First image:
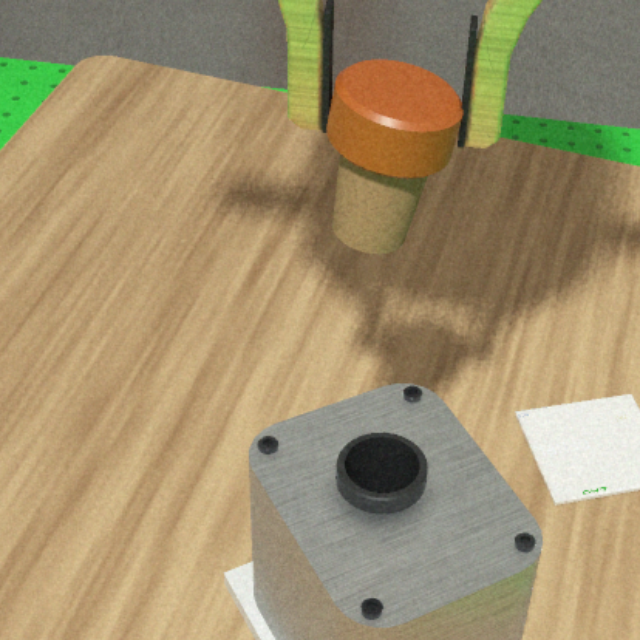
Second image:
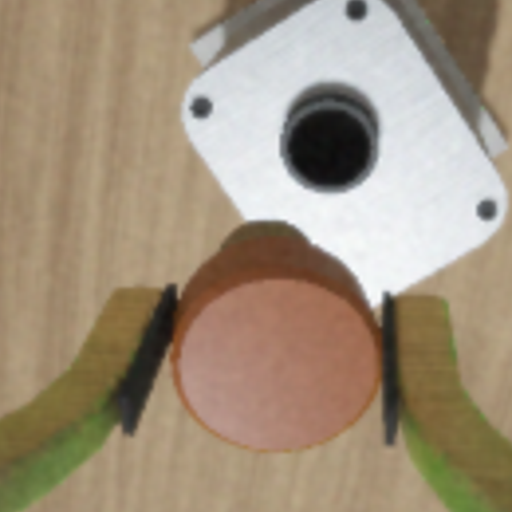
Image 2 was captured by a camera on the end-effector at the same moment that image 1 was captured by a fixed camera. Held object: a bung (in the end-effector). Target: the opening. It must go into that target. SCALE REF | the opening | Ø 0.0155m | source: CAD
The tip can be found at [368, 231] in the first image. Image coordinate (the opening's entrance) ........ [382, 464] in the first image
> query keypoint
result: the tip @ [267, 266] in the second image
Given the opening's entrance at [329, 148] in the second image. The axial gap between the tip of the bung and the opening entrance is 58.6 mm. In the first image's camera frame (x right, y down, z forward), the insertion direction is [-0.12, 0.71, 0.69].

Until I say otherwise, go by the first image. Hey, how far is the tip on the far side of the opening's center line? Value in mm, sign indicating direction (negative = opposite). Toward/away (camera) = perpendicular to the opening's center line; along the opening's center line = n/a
2.6
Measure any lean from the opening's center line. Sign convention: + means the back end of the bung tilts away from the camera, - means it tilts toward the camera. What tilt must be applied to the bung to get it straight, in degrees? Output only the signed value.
-3
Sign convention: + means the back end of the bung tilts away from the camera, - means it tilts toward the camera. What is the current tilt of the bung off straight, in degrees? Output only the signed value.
+3
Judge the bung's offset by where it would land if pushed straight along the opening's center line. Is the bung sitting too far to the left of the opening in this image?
Yes
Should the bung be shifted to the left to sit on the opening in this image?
No
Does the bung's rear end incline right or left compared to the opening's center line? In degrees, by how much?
8° right
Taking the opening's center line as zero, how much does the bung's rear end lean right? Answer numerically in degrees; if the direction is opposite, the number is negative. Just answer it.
8
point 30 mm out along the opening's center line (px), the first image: [390, 360]
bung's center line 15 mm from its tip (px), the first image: [385, 159]
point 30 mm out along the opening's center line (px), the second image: [321, 204]
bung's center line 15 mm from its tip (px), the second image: [272, 313]
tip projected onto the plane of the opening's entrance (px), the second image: [300, 135]
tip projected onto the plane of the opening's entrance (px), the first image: [357, 453]
